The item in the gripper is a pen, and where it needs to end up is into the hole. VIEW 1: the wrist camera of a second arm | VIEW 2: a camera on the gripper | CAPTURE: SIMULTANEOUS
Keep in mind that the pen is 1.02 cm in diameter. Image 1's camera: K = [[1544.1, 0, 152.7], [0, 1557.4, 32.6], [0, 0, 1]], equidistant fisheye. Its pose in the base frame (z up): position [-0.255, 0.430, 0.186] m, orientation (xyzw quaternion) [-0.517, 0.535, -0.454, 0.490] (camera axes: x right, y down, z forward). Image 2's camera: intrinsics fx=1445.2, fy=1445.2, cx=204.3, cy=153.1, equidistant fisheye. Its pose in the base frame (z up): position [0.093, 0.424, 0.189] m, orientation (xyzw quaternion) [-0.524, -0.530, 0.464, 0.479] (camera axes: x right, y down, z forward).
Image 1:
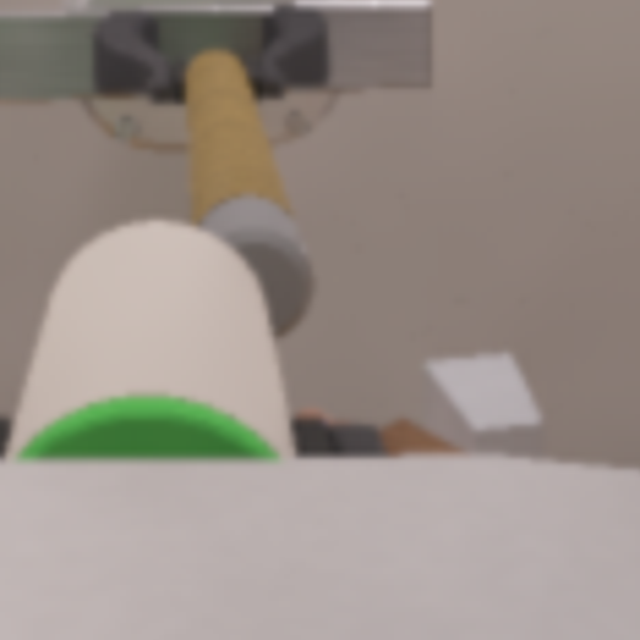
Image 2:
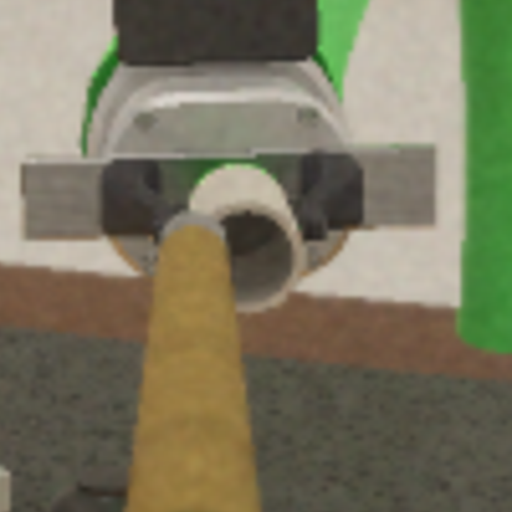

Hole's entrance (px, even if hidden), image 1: [157, 328]
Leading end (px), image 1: [254, 289]
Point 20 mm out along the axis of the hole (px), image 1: [159, 268]
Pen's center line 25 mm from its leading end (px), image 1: [242, 223]
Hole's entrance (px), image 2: [246, 258]
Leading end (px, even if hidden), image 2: [193, 242]
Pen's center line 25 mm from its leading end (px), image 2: [193, 274]
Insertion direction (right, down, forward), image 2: [-0.01, -0.12, 0.99]
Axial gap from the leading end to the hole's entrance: 1.1 mm
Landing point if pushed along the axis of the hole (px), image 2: [193, 241]
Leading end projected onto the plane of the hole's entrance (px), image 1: [255, 293]

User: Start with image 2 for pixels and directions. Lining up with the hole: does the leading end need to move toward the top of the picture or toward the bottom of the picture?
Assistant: Down

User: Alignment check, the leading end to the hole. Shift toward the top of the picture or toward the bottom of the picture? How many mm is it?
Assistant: 2.8 mm down
